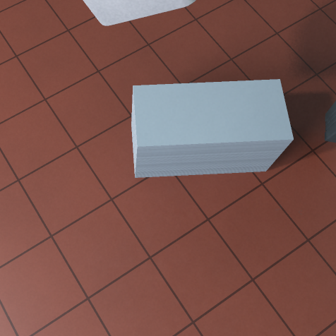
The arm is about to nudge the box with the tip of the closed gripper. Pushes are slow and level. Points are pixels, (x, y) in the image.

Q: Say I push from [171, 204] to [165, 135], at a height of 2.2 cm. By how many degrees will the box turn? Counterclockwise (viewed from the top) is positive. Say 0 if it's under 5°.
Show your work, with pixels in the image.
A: In the image, it goes mostly up.
The center of mass is at [203, 131]. Projected to the push's height, it's at [205, 126].
The push's line passes left of the center of mass.
Pushing up, left of the center of mass, turns it clockwise.
Answer: -31
